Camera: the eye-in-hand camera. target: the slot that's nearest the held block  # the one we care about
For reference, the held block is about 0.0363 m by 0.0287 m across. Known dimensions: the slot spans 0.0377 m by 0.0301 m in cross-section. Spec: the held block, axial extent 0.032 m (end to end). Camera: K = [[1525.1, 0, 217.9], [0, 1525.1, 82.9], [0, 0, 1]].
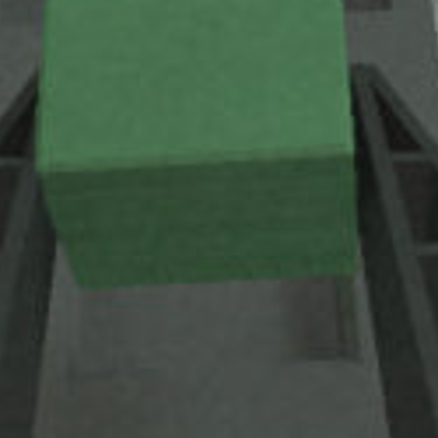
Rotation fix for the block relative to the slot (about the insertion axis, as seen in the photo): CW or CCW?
CCW

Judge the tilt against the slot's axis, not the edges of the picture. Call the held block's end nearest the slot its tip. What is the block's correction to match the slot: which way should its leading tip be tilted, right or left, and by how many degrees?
Left, 5 degrees

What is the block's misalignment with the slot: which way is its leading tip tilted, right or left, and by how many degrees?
Right, 5 degrees

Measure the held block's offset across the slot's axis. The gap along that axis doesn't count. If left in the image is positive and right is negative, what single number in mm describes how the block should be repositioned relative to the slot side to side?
+1.2 mm

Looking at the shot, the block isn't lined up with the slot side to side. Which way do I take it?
Left

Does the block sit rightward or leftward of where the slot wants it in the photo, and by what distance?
Rightward, 1.2 mm
